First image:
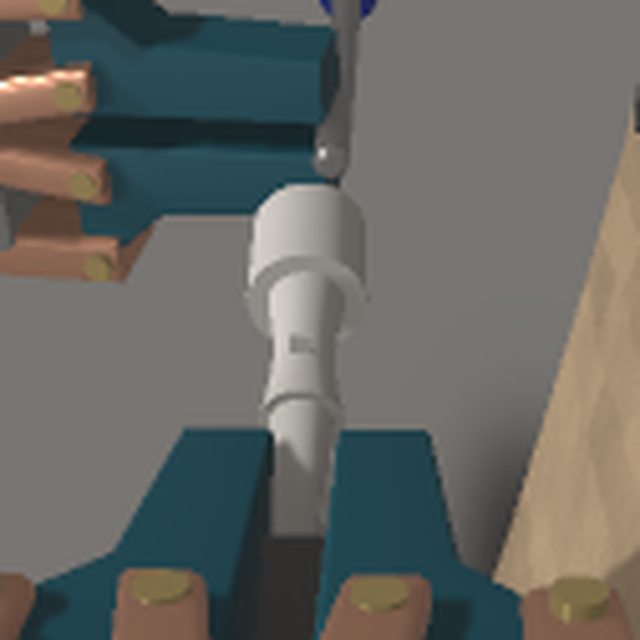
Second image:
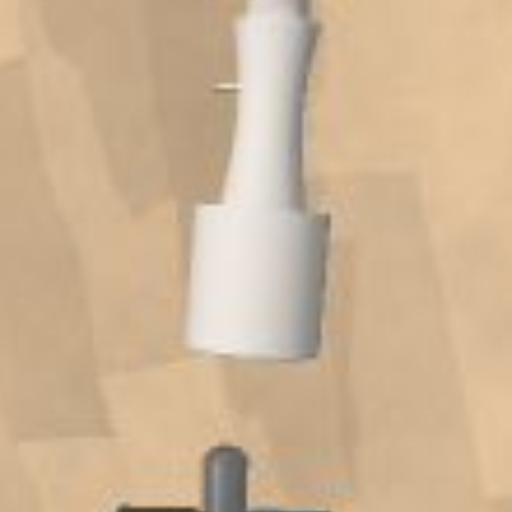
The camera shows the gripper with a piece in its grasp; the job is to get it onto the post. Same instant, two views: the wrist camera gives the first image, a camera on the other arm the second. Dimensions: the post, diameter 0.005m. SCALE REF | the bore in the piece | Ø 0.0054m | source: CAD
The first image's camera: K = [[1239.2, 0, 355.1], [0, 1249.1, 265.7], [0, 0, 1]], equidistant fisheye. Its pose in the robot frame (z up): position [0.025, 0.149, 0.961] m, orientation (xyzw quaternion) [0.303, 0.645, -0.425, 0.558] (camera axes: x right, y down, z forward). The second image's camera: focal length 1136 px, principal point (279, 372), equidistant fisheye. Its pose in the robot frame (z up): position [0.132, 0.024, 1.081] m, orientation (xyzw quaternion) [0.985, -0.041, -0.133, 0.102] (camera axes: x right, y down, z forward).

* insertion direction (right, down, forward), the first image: [0.03, -0.56, 0.83]
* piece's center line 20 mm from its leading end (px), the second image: (266, 167)
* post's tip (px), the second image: (225, 448)
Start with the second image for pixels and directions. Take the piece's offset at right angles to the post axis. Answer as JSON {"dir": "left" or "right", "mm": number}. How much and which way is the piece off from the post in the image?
{"dir": "right", "mm": 3}
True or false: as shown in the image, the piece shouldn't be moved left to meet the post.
False
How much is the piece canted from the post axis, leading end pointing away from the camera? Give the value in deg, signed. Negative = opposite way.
-2
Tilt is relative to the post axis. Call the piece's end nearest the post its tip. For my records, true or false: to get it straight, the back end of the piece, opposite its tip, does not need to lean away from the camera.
True
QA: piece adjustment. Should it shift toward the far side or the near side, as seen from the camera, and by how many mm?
Far side, 2 mm
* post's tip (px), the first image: (330, 166)
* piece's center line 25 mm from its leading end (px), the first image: (304, 356)
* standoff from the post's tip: 11 mm
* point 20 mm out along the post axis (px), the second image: (228, 269)
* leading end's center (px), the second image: (252, 351)
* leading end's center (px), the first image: (310, 228)
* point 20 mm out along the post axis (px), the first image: (322, 247)
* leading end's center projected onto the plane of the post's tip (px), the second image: (250, 453)
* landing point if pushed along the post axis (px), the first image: (315, 184)
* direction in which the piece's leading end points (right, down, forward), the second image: [-0.08, 0.99, 0.12]
